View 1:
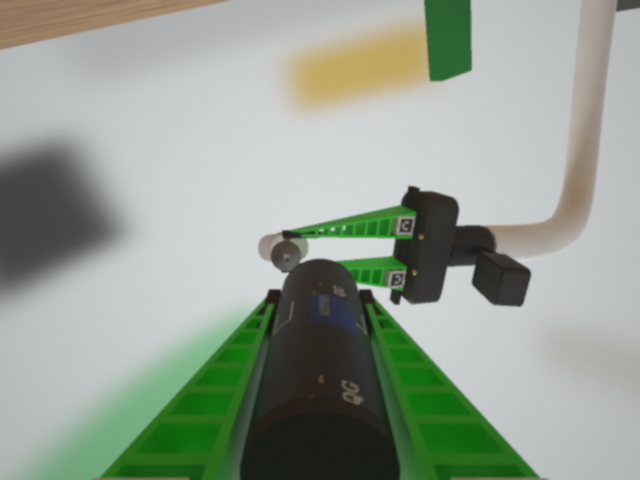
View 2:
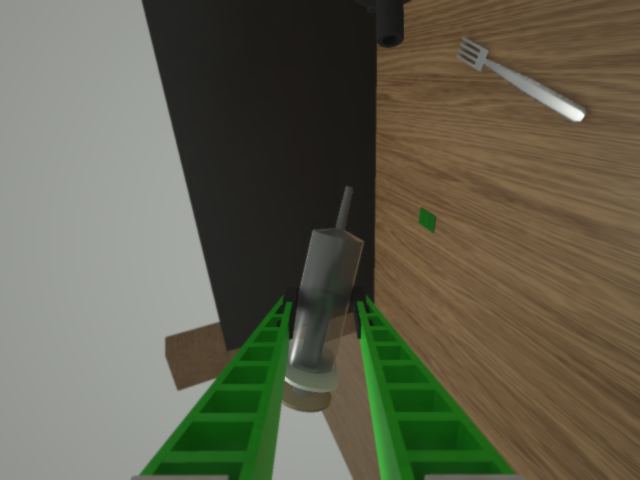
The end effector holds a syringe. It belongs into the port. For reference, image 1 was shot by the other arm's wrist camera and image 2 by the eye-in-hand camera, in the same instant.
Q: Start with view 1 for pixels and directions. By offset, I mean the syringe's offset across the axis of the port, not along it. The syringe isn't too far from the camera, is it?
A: Yes, it is.
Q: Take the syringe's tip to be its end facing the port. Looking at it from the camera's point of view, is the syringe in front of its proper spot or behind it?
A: behind
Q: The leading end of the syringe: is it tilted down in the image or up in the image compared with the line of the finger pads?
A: up
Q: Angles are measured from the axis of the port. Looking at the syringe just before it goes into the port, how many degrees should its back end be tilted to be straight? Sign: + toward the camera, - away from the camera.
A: +14°
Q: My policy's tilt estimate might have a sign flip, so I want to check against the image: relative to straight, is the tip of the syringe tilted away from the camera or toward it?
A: The tip is tilted toward the camera.
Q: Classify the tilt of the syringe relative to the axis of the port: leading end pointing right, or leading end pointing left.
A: right
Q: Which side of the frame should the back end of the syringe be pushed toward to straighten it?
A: Right
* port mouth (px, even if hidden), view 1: (320, 272)
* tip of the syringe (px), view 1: (287, 260)
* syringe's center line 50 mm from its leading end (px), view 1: (284, 251)
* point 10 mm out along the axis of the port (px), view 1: (320, 265)
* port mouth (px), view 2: (390, 40)
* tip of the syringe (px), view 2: (349, 187)
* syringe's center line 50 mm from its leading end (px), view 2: (324, 295)
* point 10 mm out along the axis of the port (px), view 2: (390, 66)
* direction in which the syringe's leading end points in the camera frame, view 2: [0.22, -0.97, -0.10]
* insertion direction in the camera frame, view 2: [-0.01, -1.00, 0.02]
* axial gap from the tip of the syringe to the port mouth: 51.9 mm
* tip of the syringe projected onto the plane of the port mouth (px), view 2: (348, 70)
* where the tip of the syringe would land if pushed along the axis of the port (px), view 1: (278, 294)
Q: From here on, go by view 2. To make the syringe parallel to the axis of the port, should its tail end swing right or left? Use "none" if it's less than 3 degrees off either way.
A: right
